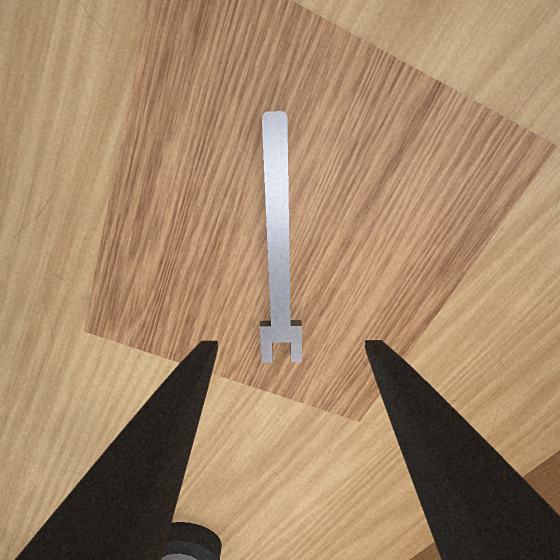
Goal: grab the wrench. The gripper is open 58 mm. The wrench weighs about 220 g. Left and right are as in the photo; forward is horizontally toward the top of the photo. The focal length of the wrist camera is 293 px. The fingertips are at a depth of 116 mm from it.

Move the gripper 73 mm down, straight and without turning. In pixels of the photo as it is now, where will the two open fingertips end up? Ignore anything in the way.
(241, 275) and (334, 275)

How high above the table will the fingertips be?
37 mm

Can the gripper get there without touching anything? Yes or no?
Yes
